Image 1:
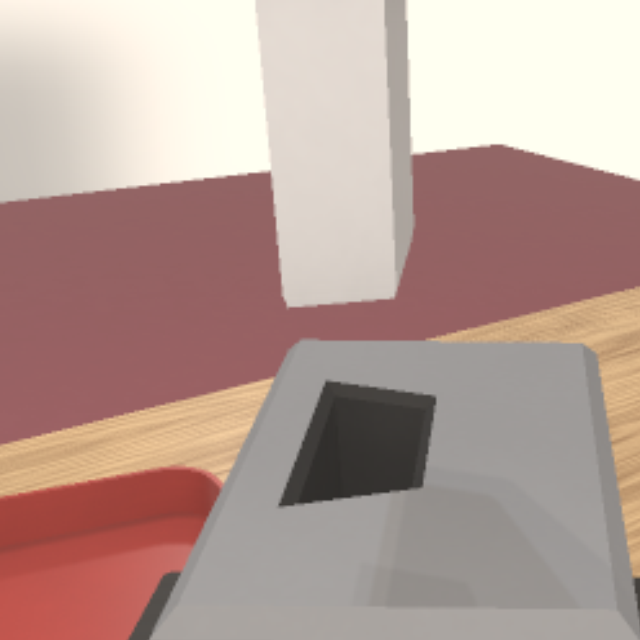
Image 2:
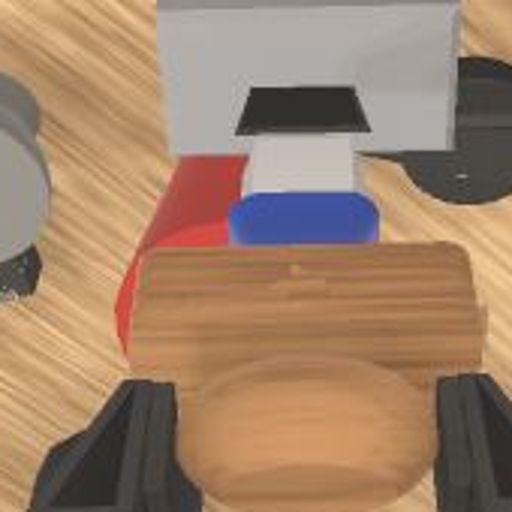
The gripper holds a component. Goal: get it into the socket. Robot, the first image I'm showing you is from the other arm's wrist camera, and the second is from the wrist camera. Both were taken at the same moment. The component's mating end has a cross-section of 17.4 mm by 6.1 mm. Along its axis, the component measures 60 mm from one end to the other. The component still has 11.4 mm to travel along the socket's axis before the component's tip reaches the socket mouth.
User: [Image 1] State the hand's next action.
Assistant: It's lined up and straight, so guide it straight in.

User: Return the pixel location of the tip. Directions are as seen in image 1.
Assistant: [357, 266]

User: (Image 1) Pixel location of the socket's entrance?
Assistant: [367, 437]

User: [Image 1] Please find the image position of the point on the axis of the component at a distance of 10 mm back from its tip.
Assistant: [346, 90]

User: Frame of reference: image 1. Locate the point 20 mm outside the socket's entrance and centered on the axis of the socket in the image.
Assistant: [348, 116]

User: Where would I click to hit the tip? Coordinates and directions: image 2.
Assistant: [303, 155]

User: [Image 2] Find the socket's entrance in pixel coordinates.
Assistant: [302, 110]

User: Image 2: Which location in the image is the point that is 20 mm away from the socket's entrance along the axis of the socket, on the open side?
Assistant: [303, 192]

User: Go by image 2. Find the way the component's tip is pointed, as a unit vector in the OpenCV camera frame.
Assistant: [-0.01, -0.60, 0.80]

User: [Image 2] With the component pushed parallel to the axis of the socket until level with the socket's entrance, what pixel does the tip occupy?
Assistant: [302, 110]

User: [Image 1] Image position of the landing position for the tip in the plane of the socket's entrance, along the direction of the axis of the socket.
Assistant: [367, 437]
